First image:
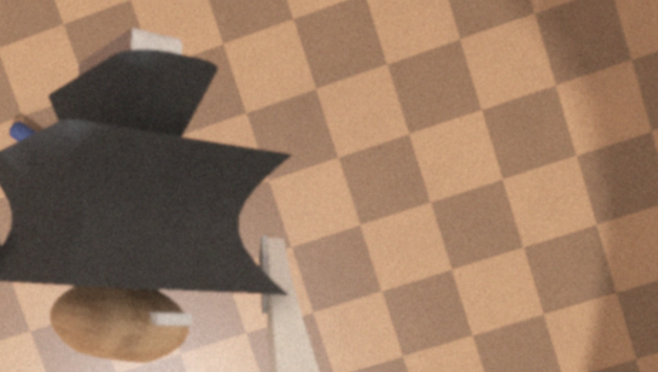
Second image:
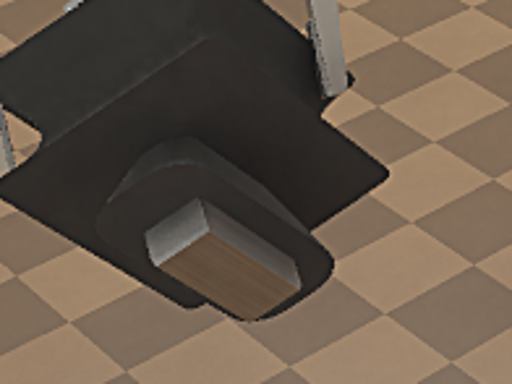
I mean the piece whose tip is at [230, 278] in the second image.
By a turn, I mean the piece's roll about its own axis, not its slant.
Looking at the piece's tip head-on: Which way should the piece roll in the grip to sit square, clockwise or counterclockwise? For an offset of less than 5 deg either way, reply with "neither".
Clockwise
